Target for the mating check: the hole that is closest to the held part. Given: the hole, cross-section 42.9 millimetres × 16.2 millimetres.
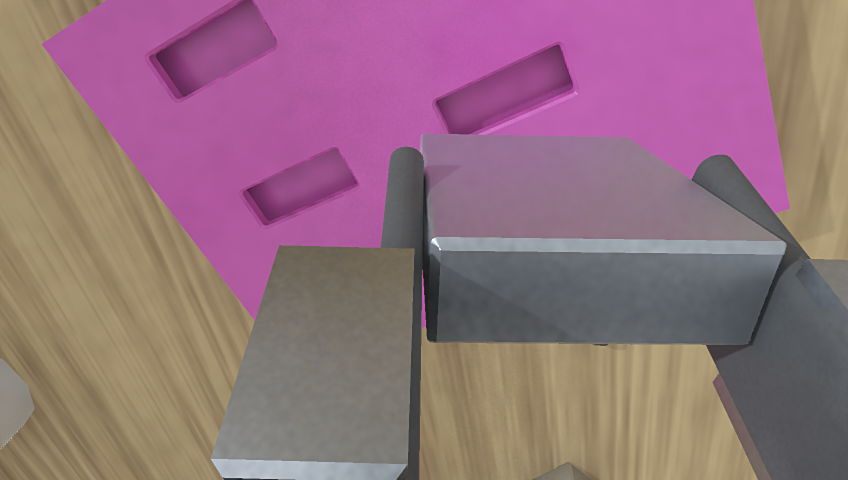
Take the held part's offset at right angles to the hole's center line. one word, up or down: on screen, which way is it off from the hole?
up

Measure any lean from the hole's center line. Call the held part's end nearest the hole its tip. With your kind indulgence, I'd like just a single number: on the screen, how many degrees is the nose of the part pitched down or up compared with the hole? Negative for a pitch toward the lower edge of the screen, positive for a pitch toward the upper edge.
-3°

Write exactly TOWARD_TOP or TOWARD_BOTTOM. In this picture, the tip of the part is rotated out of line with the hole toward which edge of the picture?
TOWARD_BOTTOM

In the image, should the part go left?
No

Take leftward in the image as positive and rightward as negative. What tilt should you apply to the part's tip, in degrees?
-6°

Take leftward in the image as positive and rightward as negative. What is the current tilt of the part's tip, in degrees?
6°

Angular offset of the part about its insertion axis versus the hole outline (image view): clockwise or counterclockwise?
clockwise
